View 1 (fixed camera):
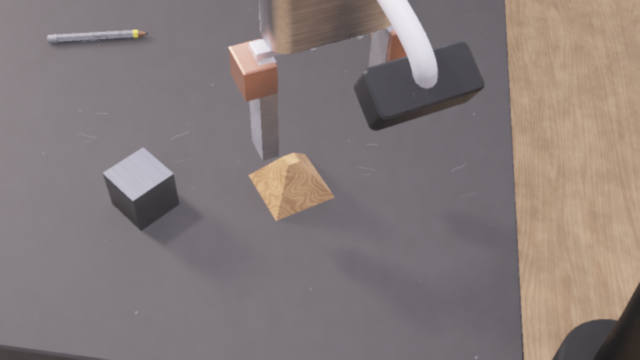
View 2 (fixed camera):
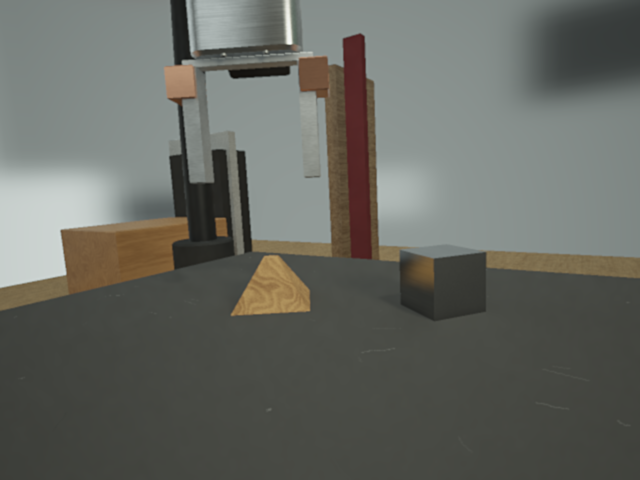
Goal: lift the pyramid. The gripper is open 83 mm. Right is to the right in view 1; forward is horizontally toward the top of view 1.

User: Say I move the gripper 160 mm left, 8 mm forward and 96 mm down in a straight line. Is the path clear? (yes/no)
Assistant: no
